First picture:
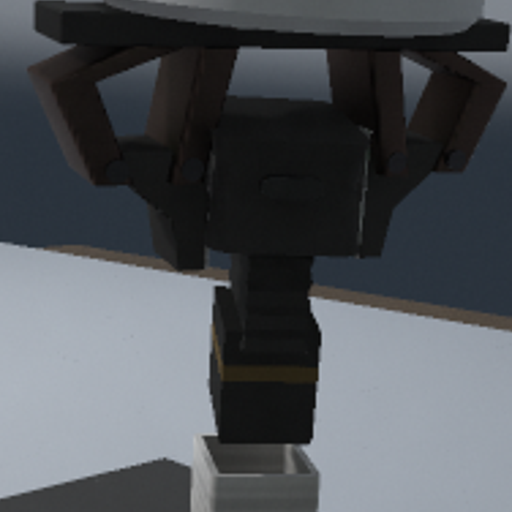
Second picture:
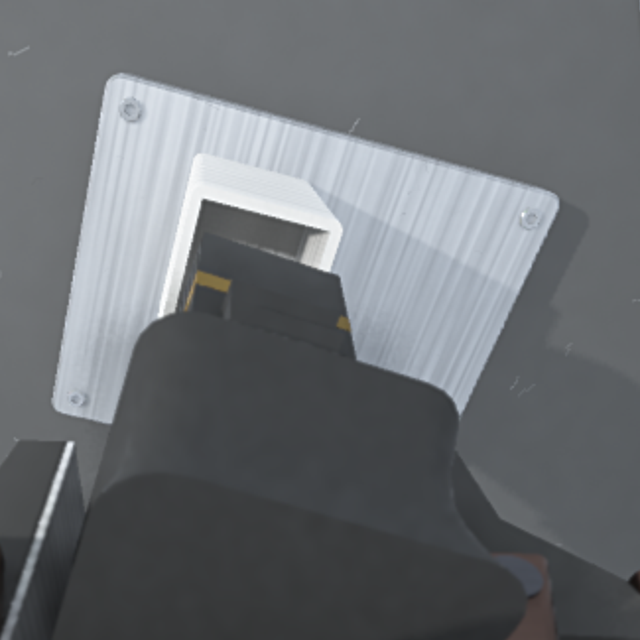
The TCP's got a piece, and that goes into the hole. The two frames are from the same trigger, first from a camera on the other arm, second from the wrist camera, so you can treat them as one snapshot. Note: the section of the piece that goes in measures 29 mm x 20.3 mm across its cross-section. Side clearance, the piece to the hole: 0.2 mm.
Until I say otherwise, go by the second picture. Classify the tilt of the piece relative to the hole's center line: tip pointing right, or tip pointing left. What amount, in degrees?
Right, 5 deg

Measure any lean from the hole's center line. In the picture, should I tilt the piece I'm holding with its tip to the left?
Yes

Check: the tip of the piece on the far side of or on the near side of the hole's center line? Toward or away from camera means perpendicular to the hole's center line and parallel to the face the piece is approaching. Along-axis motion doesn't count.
Far side

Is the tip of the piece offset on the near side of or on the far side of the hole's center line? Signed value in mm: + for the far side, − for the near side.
1.9

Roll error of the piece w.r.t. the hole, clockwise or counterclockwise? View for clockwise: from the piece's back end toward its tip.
Clockwise

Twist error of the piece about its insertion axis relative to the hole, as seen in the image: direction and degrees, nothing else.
clockwise 3°

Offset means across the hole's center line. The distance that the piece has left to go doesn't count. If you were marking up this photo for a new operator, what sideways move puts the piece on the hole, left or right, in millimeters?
Right, 1.0 mm

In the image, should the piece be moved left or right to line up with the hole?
Right

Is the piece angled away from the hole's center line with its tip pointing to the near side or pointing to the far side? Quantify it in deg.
Near side, 8 deg

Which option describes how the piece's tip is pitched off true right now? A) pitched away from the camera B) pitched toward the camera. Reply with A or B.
B

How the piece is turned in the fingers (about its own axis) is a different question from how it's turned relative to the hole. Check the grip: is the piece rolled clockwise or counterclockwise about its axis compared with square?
Clockwise

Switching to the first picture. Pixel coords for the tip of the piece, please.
(257, 417)

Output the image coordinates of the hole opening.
(254, 453)

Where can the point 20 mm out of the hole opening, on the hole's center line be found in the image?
(259, 369)

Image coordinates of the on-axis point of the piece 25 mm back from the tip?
(265, 313)

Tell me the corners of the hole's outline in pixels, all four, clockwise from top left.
(201, 435), (285, 435), (312, 474), (219, 474)

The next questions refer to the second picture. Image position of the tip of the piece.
(239, 336)

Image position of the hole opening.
(241, 305)

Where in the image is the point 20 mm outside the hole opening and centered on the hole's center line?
(247, 348)

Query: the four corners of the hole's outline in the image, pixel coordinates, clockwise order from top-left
(202, 197), (331, 231), (275, 399), (159, 372)

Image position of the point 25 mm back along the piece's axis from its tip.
(234, 428)

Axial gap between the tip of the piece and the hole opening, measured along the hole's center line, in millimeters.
9.3 mm

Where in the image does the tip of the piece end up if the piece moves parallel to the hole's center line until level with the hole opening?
(236, 317)

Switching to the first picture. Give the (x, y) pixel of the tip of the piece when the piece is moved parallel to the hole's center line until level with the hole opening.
(255, 456)
